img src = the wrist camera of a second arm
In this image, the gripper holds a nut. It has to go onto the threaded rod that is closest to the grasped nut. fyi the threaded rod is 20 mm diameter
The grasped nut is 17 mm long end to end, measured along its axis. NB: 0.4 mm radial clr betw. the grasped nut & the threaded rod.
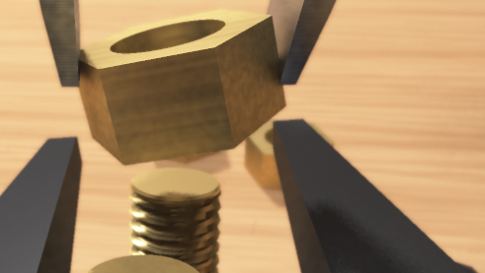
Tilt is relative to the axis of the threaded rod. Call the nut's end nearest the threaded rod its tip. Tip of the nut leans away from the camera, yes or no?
Yes
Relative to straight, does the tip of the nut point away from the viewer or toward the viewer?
away
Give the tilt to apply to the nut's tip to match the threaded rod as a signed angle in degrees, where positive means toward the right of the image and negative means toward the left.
-13°
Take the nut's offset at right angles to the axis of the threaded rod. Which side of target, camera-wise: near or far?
Near.
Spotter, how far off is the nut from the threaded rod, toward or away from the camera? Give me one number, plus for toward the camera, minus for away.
+12.1 mm
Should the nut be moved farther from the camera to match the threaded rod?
Yes
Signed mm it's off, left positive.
-2.0 mm
